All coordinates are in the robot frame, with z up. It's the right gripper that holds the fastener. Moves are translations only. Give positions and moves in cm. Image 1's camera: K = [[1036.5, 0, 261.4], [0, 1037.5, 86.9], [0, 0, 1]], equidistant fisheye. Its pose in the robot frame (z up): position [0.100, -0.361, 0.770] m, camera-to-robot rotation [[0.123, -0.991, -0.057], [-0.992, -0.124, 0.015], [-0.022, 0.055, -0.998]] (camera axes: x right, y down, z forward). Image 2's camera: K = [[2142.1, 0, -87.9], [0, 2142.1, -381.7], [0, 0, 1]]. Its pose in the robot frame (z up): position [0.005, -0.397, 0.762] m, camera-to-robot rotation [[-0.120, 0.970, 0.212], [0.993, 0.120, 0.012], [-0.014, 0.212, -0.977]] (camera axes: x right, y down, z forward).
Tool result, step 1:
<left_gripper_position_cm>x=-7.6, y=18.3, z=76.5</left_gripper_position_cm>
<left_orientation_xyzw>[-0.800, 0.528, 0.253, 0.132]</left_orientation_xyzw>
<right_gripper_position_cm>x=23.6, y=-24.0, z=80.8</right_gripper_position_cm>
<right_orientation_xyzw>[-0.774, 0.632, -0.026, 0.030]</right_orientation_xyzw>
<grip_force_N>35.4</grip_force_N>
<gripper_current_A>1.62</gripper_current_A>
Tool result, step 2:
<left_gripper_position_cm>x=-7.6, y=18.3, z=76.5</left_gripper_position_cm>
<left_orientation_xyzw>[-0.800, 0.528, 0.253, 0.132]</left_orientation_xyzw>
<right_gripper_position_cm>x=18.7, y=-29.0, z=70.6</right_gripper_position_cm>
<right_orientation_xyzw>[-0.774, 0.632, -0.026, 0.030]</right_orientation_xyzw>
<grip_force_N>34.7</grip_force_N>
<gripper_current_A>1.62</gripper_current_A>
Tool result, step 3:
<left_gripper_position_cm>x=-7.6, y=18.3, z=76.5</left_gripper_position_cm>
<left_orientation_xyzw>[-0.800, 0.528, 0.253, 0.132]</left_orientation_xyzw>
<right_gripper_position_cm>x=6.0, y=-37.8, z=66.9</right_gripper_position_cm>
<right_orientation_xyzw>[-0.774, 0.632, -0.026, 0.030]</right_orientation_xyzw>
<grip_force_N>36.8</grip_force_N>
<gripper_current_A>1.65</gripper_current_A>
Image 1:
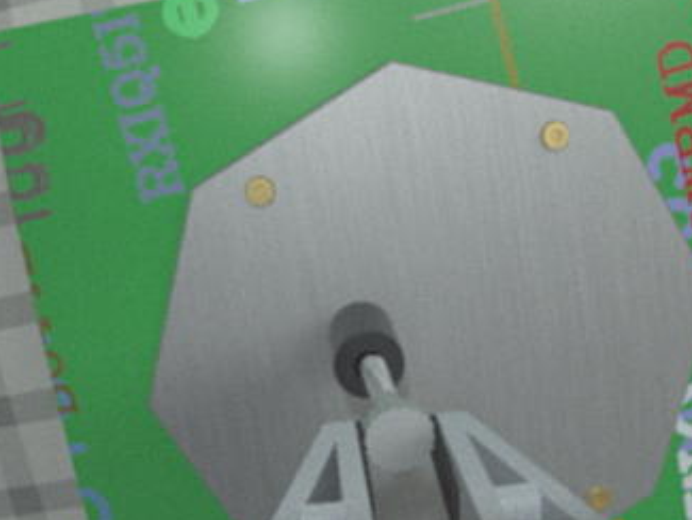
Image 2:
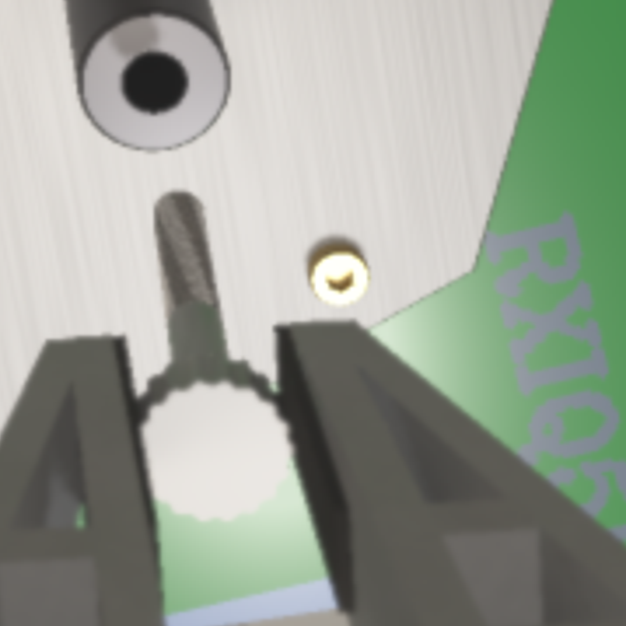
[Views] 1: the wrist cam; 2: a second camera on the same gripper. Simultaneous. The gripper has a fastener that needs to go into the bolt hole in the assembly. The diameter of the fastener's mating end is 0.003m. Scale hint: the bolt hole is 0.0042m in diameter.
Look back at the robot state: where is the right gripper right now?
x=6.0, y=-37.8, z=66.9
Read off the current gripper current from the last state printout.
1.65 A
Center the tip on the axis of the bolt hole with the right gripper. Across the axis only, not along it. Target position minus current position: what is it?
x=-0.3, y=-0.1, z=0.0
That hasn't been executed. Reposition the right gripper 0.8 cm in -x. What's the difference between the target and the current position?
x=-0.8, y=0.0, z=0.0
